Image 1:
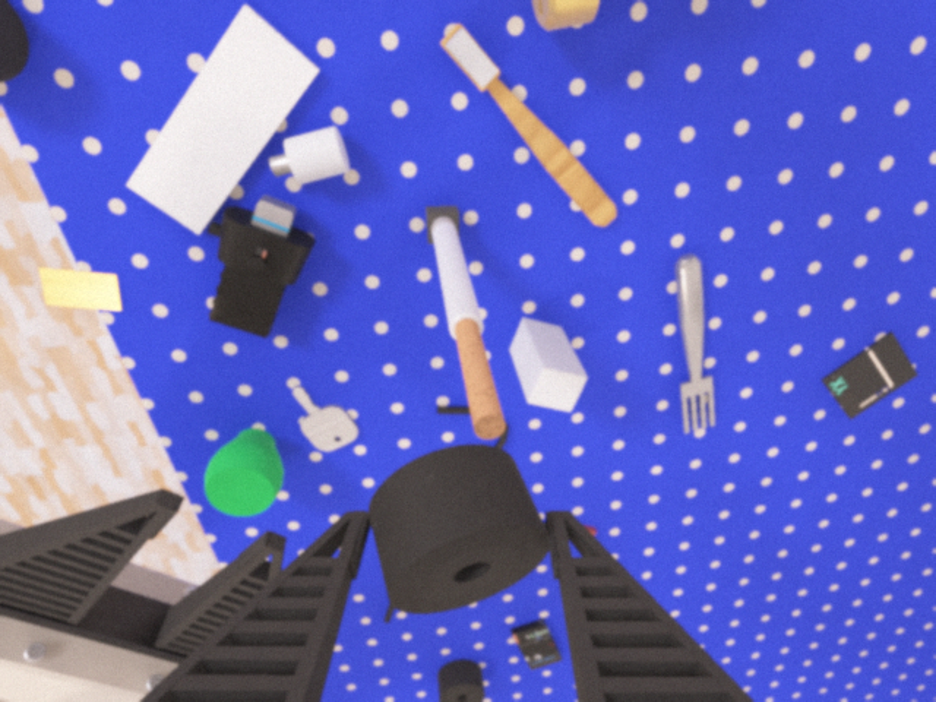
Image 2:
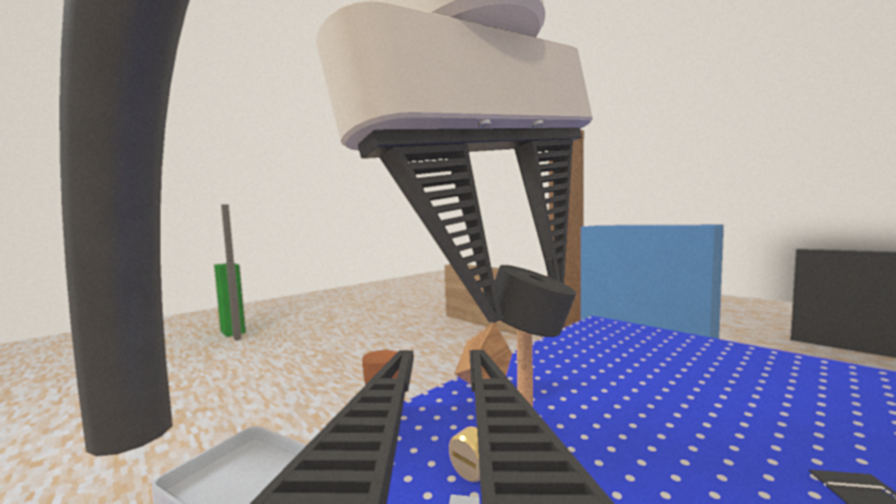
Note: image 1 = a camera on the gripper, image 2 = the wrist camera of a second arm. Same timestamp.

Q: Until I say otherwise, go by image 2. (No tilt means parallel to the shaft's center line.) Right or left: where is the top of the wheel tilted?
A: right

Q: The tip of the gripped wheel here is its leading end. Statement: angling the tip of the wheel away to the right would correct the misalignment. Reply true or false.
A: true

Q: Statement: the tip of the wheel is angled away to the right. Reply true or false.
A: false

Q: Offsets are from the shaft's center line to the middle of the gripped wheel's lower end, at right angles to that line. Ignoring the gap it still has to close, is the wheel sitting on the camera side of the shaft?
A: Yes

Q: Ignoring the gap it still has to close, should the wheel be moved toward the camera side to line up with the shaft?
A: No

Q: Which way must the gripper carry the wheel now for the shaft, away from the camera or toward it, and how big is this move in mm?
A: Away from the camera, 15.3 mm.

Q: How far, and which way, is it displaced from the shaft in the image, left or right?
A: 1.0 mm left

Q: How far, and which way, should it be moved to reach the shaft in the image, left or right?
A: 1.0 mm right
